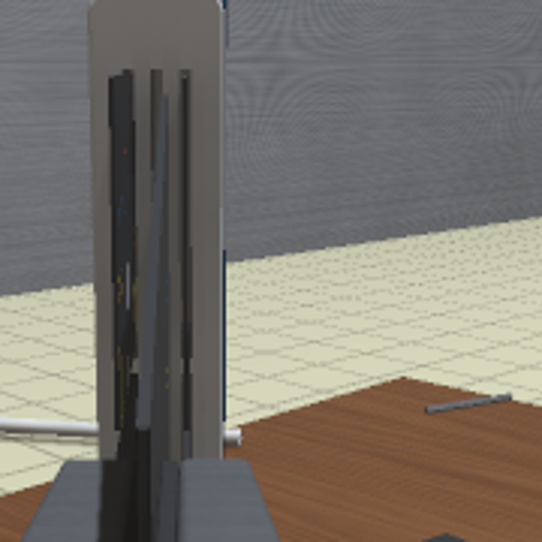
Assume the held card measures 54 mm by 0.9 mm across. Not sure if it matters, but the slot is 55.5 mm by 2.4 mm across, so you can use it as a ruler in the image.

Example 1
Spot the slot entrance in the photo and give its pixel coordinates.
(157, 218)

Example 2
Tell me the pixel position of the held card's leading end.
(166, 290)

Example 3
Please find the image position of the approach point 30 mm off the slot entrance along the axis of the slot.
(153, 239)

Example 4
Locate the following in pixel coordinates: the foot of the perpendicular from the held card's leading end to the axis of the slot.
(146, 279)

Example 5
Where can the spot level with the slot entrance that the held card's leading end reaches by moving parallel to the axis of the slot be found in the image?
(171, 226)

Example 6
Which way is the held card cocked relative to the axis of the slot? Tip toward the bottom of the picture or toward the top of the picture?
up

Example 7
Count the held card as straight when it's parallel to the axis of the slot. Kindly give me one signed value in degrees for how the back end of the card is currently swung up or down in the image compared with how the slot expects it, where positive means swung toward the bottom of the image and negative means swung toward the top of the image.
+13°

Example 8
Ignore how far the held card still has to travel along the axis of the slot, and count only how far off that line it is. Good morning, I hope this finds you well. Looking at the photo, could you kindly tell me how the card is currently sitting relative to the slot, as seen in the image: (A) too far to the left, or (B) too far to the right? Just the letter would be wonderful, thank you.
B

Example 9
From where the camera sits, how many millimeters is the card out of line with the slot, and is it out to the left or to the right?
2.7 mm, to the right

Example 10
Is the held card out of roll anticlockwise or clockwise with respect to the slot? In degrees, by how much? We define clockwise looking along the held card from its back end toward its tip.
0 degrees
